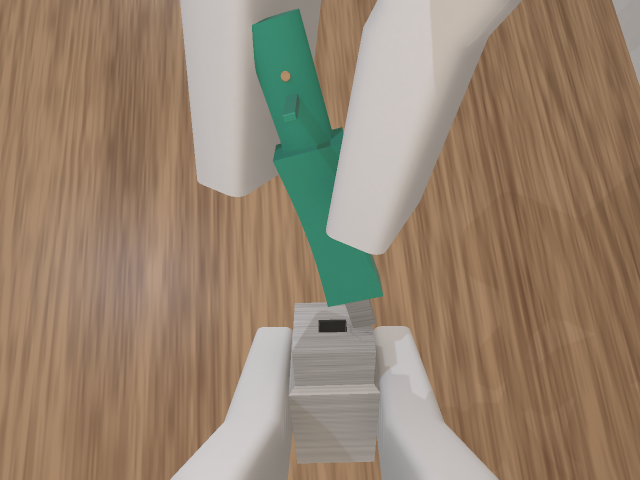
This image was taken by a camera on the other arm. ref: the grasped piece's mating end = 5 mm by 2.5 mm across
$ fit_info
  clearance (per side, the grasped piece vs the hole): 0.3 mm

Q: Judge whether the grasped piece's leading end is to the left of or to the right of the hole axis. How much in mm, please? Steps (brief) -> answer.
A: Tip at [364, 322], hole at [332, 325]
Gap along the axis ≈ 0.7 mm
Pushed straight in, it lands at [363, 324]
Its miss has a component of 31.3 px to the right
Scale that way ≈ 4.53 px/mm
Offset = 31.3 / 4.53 = 6.9 mm
So: 6.9 mm right
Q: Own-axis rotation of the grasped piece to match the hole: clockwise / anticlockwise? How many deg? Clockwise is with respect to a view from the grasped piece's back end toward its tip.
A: 1° anticlockwise
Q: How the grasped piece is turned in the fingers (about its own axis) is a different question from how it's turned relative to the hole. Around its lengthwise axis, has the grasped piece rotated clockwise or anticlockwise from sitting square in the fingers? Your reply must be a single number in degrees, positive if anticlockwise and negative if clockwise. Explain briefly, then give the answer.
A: Across its tip, its midline runs from [352, 324] to [375, 319]
Square in the fingers, that would run from [353, 319] to [374, 324]
So it's rolled about 30° anticlockwise
So: 30
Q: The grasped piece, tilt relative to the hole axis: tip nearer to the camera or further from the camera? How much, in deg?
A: 2° further
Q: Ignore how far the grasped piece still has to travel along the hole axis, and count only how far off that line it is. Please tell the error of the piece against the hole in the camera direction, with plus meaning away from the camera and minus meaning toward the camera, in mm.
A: +0.7 mm
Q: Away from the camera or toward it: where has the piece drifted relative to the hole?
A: Away from it
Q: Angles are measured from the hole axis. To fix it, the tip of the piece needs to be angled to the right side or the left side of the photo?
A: It needs to be angled to the left side.
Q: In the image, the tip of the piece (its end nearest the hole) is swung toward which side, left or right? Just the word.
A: right
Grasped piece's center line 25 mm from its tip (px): [336, 233]
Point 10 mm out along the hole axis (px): [332, 292]
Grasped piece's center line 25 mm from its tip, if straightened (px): [368, 227]
